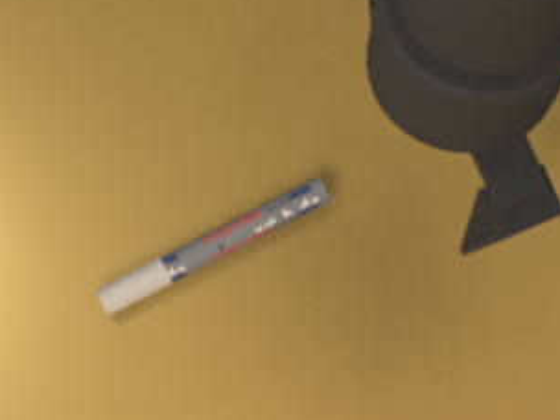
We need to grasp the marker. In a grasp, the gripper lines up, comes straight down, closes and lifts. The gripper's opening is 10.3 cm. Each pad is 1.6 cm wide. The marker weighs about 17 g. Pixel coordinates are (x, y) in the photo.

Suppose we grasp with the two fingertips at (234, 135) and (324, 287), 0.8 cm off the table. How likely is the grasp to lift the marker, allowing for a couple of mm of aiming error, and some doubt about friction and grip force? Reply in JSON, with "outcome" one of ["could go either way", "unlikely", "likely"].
{"outcome": "likely"}
